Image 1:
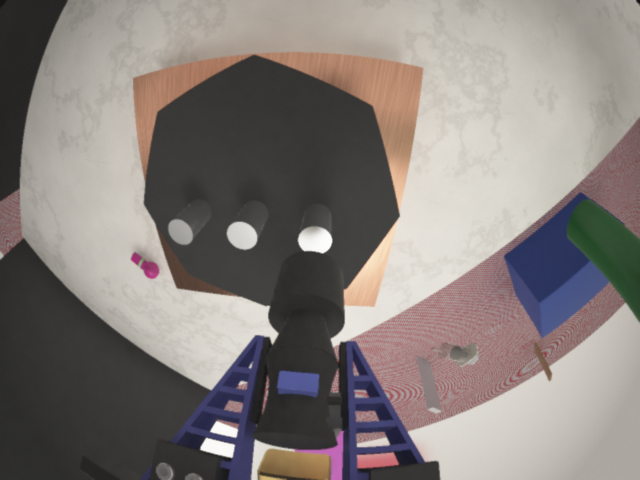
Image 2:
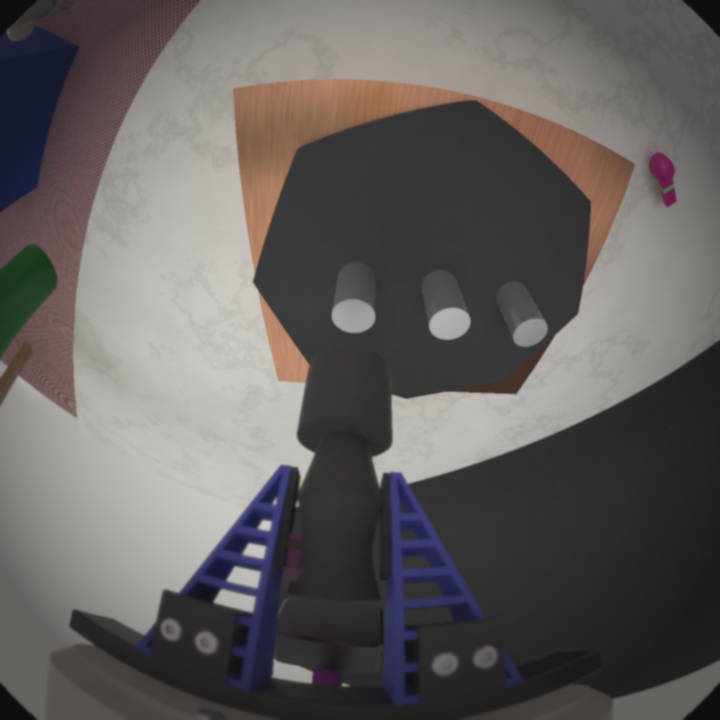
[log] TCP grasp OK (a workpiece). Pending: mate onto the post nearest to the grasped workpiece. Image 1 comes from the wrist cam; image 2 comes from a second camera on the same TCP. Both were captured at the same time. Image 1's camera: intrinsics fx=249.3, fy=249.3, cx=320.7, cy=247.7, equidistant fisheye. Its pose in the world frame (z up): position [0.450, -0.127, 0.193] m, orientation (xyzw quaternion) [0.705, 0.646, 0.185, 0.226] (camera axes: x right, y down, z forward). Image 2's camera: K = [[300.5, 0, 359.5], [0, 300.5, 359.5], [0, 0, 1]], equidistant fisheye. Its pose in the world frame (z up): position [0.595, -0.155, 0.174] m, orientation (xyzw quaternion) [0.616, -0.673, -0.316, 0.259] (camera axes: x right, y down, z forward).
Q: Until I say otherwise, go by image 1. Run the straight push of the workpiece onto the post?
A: Yes. It's lined up and straight, so guide it straight on.
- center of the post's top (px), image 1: (314, 240)
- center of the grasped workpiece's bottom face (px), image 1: (310, 276)
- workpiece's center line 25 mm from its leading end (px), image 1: (306, 322)
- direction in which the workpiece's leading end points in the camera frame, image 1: [0.03, -0.55, 0.83]
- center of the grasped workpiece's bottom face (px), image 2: (349, 374)
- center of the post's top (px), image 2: (353, 316)
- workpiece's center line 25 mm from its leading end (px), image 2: (344, 442)
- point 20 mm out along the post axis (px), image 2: (350, 353)
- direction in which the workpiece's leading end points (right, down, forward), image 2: [0.04, -0.75, 0.66]
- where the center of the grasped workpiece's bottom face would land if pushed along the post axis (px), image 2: (354, 317)
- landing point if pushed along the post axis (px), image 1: (314, 240)
